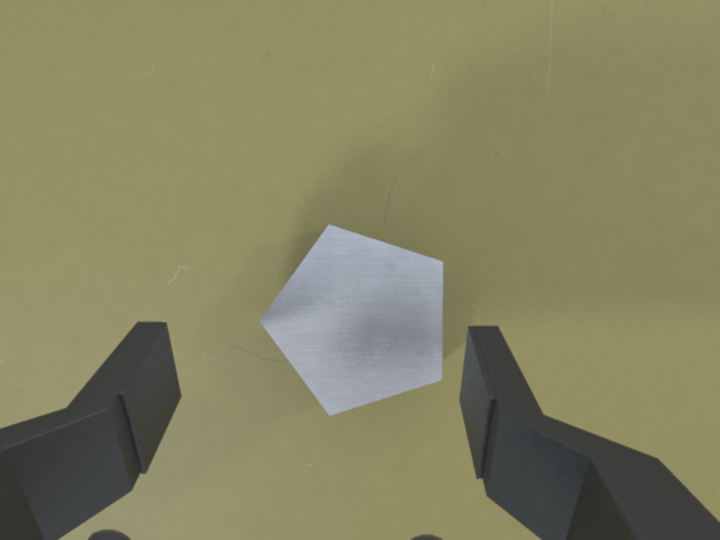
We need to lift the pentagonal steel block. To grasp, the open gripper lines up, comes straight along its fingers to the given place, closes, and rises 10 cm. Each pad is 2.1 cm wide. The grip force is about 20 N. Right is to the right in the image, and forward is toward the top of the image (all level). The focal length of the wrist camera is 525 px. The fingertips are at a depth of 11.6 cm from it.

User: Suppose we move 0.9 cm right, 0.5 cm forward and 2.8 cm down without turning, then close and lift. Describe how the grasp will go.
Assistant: It's held firmly, and lifts cleanly.

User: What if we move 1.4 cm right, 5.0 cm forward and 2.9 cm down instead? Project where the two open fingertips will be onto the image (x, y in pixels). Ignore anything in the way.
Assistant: [259, 155] and [495, 157]
